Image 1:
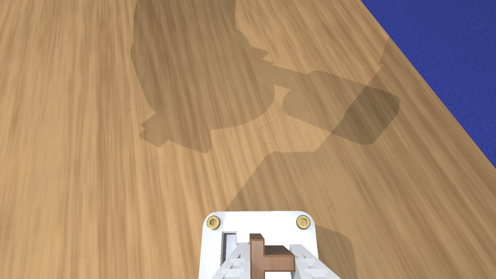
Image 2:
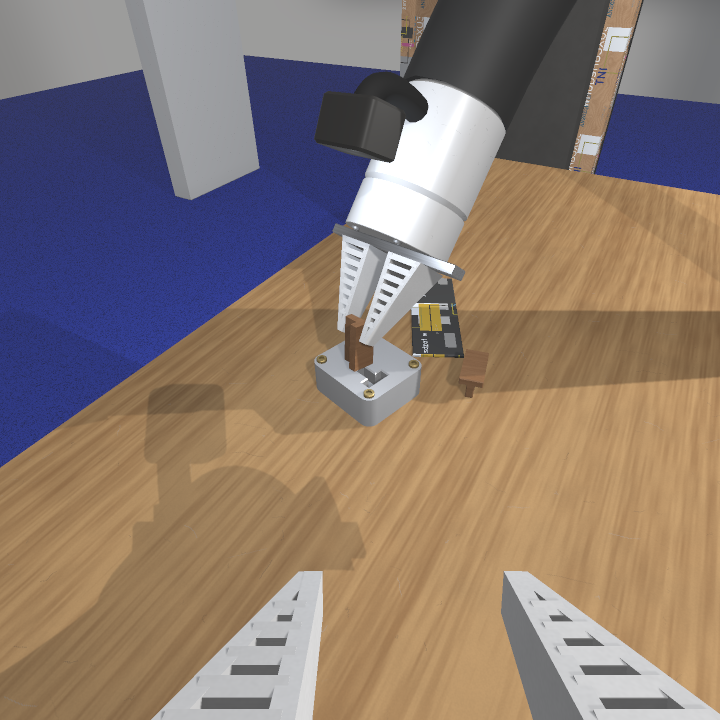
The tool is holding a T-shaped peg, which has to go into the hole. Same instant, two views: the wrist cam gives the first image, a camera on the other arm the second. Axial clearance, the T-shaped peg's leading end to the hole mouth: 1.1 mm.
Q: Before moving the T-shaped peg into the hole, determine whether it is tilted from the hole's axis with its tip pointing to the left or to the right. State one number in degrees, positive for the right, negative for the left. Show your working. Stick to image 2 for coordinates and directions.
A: Tip at (355, 363)
30 mm back along its center line: (357, 320)
If it were straight, that would be at (354, 325)
The difference has a component of 2.8 px to the right
At about 1.67 px/mm, that's 2.8 / 1.67 = 1.7 mm
Its back end leans asin(1.7 / 30) = 3° that way, so its tip points to the left
=> -3
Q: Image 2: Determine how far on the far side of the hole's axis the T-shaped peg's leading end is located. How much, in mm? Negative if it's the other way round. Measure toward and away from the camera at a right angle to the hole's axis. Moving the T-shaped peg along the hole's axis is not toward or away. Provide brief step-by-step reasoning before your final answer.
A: Tip at (355, 363), hole at (369, 374)
Gap along the axis ≈ 1.1 mm
Pushed straight in, it lands at (355, 364)
Its miss has a component of 9.8 px further from the camera
Scale that way ≈ 1.05 px/mm
Offset = 9.8 / 1.05 = 9.3 mm
=> 9.3
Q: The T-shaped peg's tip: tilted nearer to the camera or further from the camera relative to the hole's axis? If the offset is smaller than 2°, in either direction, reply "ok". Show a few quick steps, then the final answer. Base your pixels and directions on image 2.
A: If it were straight, the T-shaped peg would be seen about 50° from end-on
It's seen about 59° from end-on
Its back end leans 59 - 50 = 9° further from the camera, so its tip points nearer to the camera
=> nearer
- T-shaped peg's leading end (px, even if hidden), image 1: (266, 250)
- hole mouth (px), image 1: (239, 250)
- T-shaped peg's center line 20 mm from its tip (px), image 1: (269, 258)
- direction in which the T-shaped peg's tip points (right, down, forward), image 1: [0.00, 0.30, 0.95]
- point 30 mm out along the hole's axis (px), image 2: (368, 335)
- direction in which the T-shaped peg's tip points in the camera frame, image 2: [-0.05, 0.87, 0.50]
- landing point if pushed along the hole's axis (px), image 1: (266, 250)
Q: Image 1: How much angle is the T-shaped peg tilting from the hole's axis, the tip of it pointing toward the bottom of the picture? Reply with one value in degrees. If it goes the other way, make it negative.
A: -9
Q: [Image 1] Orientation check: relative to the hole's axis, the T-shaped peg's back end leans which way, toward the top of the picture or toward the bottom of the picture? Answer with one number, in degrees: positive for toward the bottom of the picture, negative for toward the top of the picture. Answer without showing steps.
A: 9
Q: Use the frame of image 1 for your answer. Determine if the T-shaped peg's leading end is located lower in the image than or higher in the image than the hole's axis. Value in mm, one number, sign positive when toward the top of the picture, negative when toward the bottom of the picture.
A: 0.0
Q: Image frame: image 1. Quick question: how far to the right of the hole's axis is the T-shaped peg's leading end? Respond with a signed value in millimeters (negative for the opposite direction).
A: 12.6
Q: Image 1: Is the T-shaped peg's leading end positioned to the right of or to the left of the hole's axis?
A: right
